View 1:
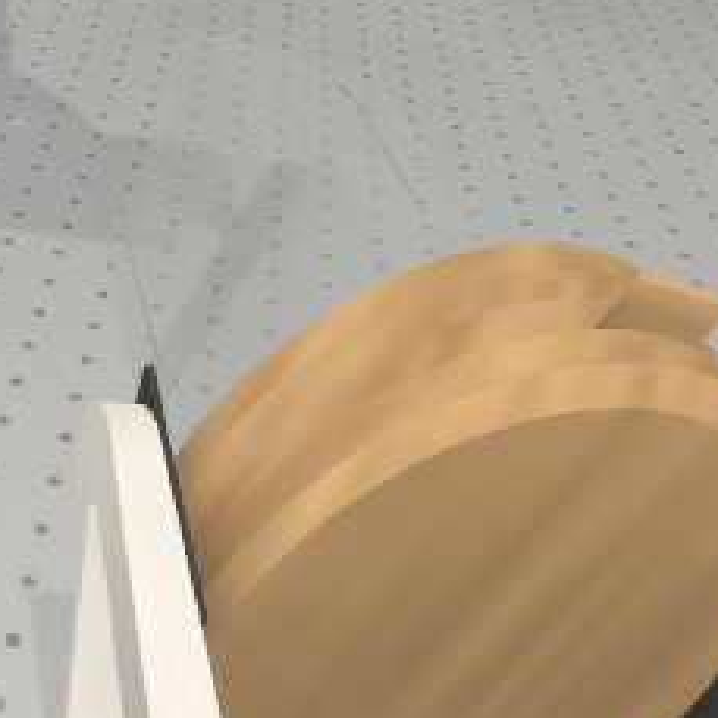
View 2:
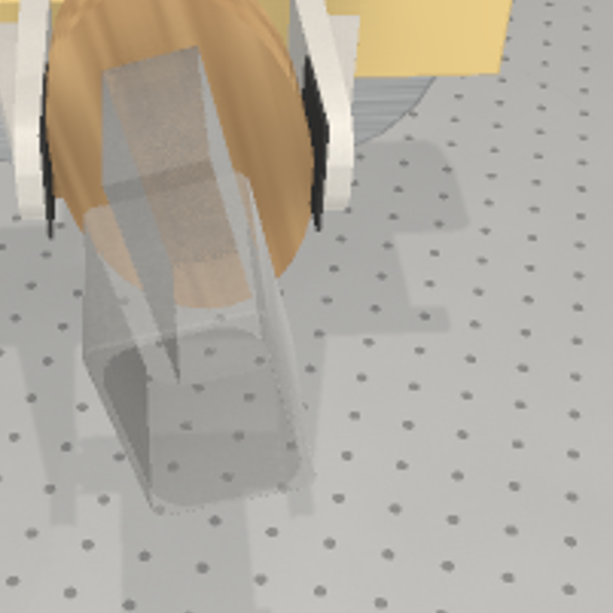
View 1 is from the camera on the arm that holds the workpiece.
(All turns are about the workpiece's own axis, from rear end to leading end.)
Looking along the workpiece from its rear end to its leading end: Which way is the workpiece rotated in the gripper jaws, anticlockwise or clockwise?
Clockwise
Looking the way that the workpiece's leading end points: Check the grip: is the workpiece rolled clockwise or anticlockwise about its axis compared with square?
Clockwise
